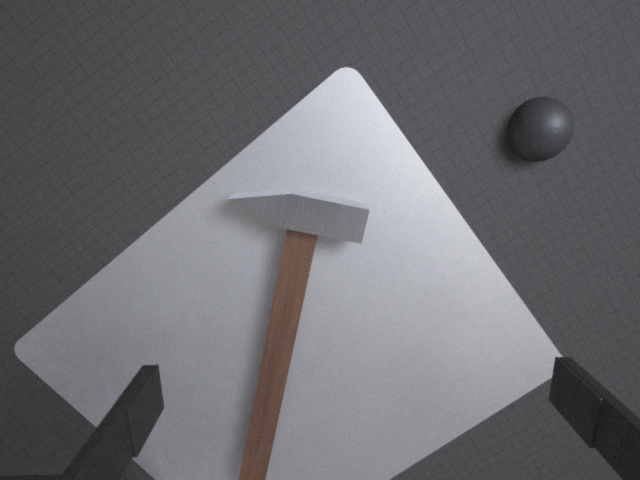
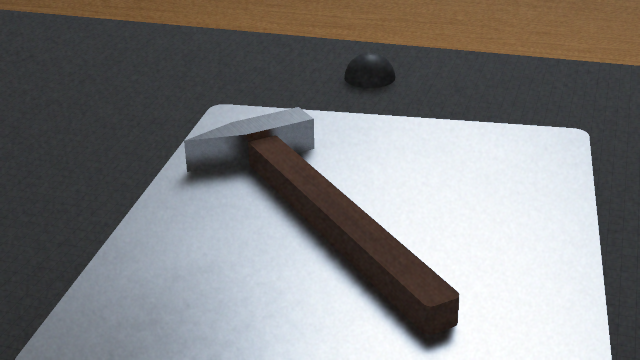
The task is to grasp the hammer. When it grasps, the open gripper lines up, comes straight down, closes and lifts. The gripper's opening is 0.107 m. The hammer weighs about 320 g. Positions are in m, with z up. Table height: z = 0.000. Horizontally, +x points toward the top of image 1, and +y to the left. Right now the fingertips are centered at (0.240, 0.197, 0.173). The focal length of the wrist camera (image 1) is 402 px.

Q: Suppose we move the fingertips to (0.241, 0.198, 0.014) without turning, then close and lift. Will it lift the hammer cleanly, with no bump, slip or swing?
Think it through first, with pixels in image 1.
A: Open fingertips: (249, 235) and (412, 232)
Their height above the table: 0.014 m
Way in: clear.
The fingers overlap it by 0.009 m from their tips.
Width at the pads: 0.052 m
Once gripped, the pads press on it about 10° from head-on.
Weight: about 320 g
Center of mass: (305, 235), 0.012 m horizontally from the middle of where it's gripped
The pads can hold that.
Answer: Yes
